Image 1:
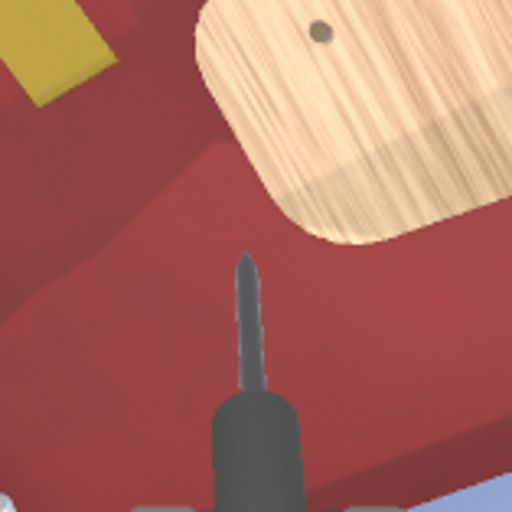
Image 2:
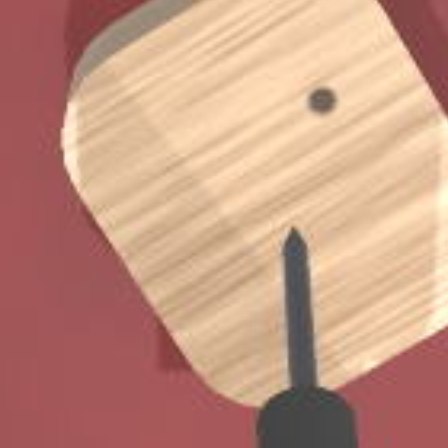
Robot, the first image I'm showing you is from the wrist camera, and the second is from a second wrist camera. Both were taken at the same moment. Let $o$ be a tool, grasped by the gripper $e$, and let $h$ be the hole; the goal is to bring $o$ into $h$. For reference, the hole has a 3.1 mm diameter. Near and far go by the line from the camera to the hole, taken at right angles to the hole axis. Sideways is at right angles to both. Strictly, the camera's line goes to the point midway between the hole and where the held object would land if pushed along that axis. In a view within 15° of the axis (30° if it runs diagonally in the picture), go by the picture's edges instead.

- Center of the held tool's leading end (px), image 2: [293, 227]
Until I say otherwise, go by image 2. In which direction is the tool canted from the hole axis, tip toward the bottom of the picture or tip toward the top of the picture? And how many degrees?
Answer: 17° up
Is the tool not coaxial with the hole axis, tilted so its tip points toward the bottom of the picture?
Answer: No
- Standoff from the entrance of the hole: 44.9 mm
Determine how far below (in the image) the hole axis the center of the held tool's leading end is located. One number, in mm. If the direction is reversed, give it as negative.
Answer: 2.4
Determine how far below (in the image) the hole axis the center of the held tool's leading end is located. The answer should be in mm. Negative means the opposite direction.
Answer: 2.4
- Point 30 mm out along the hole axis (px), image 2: [345, 165]
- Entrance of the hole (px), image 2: [322, 101]
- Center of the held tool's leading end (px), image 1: [245, 251]
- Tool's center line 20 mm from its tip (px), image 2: [301, 350]
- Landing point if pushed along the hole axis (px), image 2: [269, 121]
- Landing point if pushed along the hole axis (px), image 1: [333, 80]
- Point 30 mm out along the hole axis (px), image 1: [260, 138]
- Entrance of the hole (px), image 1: [319, 33]
